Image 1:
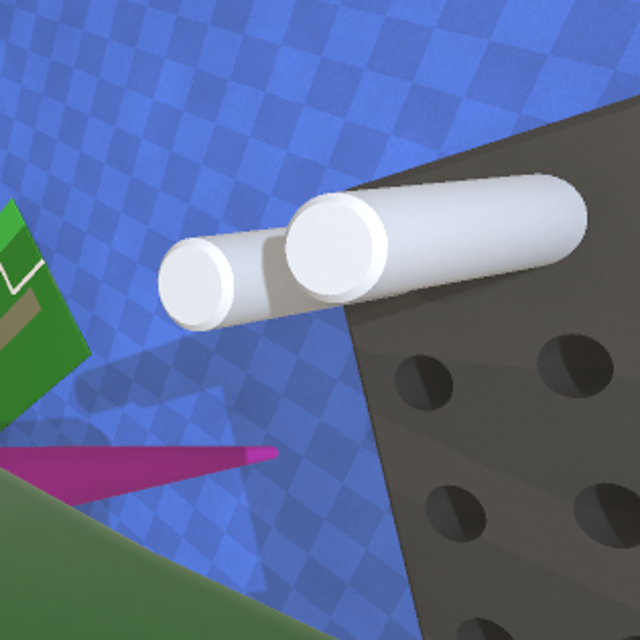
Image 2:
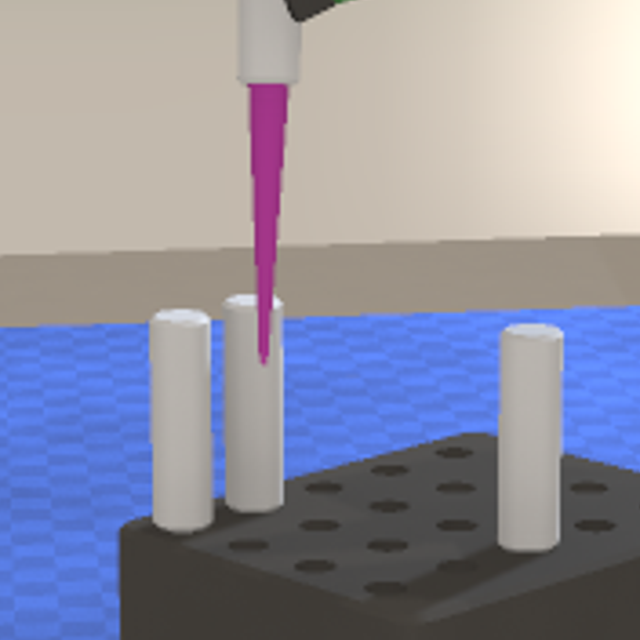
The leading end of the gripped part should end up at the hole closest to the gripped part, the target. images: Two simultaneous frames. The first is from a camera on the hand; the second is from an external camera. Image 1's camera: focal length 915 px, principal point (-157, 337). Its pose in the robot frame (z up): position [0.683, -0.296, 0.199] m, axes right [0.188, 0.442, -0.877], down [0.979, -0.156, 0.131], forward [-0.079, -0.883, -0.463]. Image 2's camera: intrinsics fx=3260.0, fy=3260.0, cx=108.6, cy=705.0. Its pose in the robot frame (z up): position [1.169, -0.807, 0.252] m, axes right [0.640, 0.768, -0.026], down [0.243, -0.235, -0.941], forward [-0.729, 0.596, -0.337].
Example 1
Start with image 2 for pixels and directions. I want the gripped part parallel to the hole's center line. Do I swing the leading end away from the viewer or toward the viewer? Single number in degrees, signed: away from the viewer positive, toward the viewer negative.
11
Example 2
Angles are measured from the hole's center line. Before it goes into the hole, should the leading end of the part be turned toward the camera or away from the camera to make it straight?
away
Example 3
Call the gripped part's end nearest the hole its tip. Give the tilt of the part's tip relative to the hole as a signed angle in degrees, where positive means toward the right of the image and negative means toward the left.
-2°
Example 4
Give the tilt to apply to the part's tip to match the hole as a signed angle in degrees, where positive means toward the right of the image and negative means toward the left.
+2°
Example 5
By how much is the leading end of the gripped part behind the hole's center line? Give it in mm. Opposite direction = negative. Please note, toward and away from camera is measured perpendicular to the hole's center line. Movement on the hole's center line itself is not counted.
-1.5
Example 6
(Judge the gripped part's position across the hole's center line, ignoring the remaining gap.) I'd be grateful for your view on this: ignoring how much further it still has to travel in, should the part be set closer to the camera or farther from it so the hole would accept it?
farther
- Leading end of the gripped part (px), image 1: (272, 452)
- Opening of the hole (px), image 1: (423, 383)
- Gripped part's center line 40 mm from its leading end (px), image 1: (65, 476)
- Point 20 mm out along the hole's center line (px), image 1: (341, 404)
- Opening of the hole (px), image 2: (247, 545)
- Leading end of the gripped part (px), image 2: (263, 364)
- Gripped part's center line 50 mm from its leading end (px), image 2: (268, 109)
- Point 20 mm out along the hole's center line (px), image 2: (246, 450)
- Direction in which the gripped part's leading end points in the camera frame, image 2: [-0.01, 0.99, 0.16]
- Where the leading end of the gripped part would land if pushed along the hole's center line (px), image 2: (265, 547)
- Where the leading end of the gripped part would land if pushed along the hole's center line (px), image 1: (439, 404)
